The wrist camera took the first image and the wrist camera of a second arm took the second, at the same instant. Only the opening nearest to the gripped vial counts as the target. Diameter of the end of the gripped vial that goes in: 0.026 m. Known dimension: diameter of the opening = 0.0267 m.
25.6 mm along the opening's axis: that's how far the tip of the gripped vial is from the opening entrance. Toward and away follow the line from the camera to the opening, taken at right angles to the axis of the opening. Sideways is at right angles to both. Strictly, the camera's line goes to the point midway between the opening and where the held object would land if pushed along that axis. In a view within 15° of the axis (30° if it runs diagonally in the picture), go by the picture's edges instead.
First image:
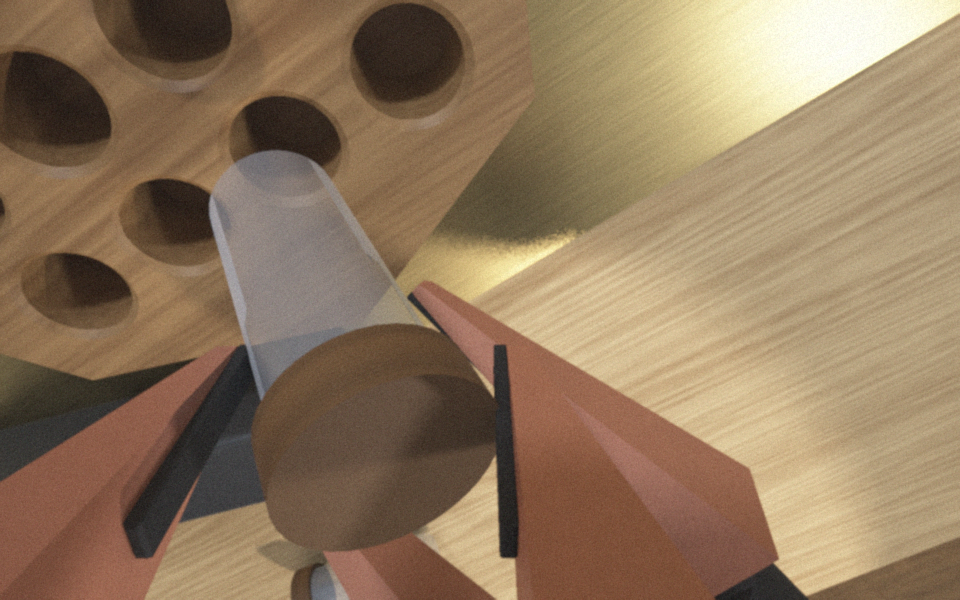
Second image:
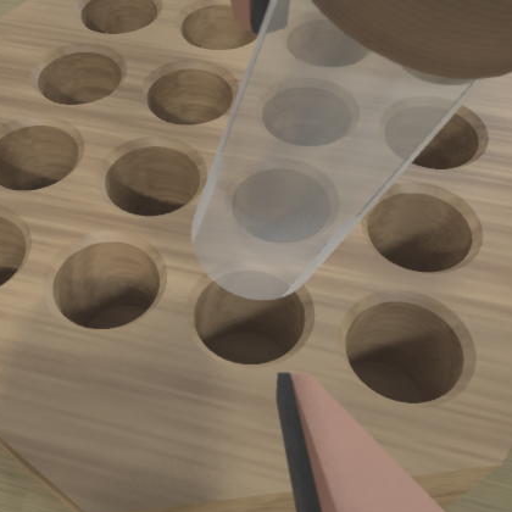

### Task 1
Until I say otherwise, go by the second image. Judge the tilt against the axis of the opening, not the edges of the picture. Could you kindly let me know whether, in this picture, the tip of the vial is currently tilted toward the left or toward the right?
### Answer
The tip is tilted toward the left.

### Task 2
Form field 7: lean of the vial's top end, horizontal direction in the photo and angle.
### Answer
Right, 13.6°

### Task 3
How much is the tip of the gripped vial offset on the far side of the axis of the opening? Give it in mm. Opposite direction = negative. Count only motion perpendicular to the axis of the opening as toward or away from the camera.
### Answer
0

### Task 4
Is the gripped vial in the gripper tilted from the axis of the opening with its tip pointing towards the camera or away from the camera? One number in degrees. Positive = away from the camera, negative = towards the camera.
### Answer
10.6
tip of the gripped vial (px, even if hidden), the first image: [275, 207]
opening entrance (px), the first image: [285, 152]
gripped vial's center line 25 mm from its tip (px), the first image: [303, 268]
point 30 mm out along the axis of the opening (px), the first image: [273, 218]
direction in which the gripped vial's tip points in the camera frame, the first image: [-0.44, -0.56, 0.70]
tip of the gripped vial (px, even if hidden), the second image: [254, 241]
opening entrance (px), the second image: [249, 310]
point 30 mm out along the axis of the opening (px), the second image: [255, 227]
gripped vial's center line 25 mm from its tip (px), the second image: [296, 170]
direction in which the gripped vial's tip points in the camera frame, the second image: [-0.20, 0.32, 0.93]
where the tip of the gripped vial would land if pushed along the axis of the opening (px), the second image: [249, 310]
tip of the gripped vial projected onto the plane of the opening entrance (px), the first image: [285, 152]

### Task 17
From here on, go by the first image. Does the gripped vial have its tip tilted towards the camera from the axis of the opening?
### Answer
no

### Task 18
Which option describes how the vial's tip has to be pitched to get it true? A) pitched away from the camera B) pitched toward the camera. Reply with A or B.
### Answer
B
